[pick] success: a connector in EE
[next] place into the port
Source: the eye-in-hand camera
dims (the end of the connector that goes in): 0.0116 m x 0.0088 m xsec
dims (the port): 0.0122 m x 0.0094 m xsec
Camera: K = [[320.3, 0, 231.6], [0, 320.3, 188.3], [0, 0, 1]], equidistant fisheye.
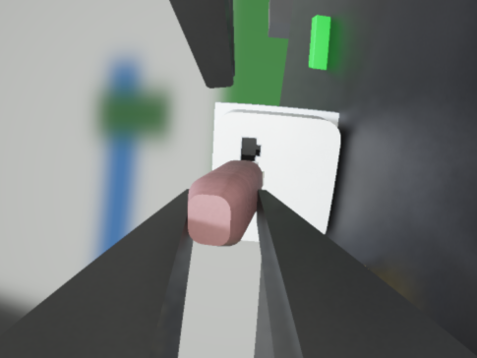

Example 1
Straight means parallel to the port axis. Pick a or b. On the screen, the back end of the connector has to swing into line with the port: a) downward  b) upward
a
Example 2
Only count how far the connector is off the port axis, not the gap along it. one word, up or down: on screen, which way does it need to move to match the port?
up
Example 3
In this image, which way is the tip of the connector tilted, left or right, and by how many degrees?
Right, 8 degrees
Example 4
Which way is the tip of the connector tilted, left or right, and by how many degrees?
Right, 8 degrees
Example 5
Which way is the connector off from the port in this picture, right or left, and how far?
Right, 1 mm
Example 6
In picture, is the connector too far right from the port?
Yes
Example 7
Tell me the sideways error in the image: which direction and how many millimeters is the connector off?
Right, 1 mm
